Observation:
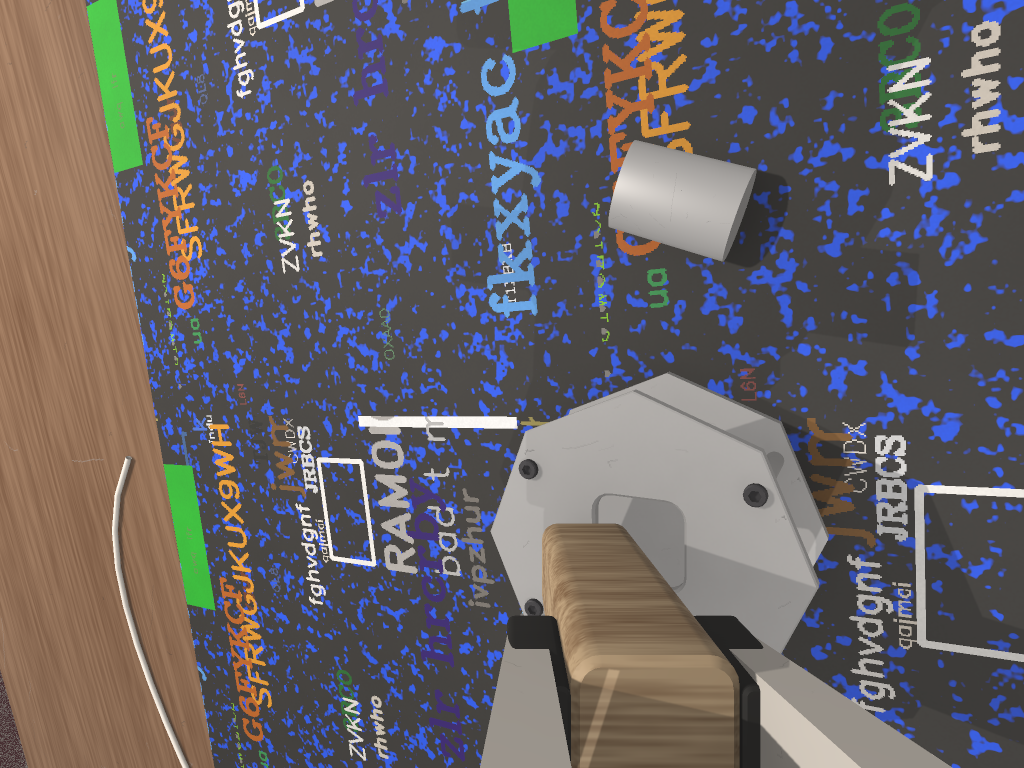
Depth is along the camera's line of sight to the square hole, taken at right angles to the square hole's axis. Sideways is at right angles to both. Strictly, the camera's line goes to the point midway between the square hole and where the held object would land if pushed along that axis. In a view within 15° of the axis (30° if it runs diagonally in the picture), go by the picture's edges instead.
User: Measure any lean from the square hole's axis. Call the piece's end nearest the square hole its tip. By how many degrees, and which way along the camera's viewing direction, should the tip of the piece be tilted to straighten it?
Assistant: 26° toward the camera
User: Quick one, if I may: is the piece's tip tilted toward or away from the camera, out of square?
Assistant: Away
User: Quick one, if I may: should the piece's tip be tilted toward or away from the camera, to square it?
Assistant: Toward
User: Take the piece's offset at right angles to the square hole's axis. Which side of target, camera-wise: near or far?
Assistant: Far.
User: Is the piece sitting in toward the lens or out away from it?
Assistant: out
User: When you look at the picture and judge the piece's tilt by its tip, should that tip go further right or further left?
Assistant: The tip should go further right.
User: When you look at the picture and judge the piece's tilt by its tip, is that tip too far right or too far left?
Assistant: The tip is too far left.
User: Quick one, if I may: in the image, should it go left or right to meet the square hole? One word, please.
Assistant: right
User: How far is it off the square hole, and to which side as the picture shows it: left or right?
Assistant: 6.0 mm to the left
